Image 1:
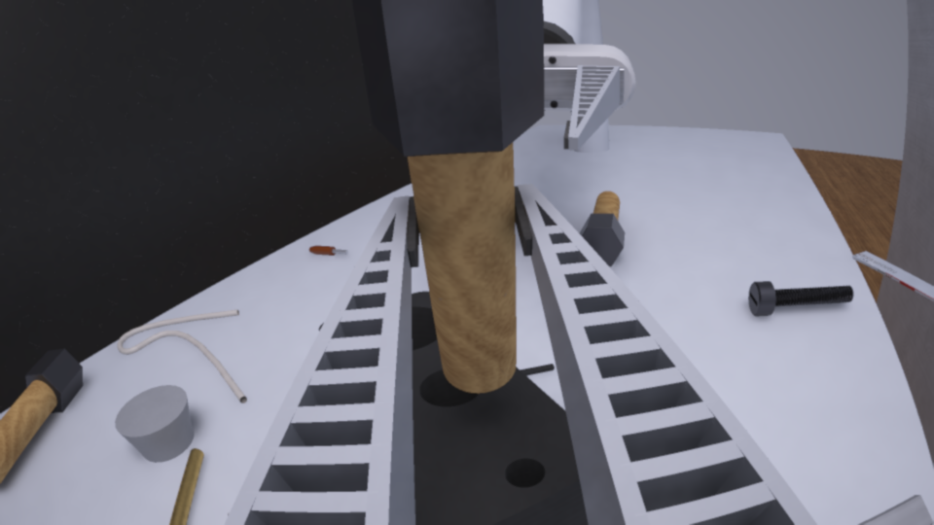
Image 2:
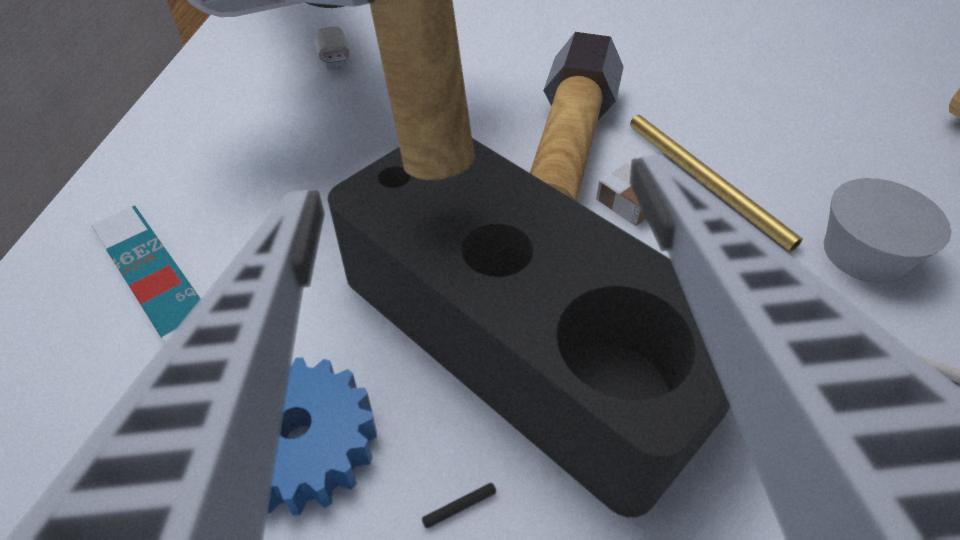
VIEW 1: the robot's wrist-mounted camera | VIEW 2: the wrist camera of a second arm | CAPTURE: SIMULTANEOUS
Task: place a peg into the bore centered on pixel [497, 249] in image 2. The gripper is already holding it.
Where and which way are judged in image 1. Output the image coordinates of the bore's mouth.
(451, 386)
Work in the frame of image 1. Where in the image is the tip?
(479, 365)
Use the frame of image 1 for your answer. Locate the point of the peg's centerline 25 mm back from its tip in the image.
(474, 312)
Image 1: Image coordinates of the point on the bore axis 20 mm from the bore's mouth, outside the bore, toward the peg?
(444, 344)
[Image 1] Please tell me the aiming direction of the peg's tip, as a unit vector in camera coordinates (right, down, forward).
[0.07, 0.77, 0.63]
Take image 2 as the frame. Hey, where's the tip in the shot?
(439, 165)
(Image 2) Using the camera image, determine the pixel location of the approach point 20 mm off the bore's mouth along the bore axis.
(498, 208)
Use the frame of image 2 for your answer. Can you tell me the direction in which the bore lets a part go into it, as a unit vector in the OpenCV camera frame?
[0.00, 0.65, 0.76]
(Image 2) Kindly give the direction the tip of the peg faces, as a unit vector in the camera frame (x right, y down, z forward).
[0.12, 0.82, 0.57]
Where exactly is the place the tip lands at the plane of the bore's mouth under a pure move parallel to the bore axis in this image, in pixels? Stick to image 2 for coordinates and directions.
(442, 216)
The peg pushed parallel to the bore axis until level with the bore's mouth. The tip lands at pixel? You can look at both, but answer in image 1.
(486, 420)
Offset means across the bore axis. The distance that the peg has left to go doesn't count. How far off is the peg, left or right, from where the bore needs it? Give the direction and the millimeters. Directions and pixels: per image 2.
19 mm left
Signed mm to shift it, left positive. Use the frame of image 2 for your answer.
-19 mm
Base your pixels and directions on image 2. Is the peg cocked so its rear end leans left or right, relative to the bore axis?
Left
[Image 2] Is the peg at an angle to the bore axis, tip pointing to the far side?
No
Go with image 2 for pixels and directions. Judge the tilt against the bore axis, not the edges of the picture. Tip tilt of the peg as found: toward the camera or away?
As found, the tip is tilted 15° toward the camera.
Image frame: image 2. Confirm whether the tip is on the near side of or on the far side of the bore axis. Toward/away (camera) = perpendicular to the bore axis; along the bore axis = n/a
Far side
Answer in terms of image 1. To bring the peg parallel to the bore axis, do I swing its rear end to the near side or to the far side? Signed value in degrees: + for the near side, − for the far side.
-16
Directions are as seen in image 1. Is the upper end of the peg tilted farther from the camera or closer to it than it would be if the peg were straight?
closer
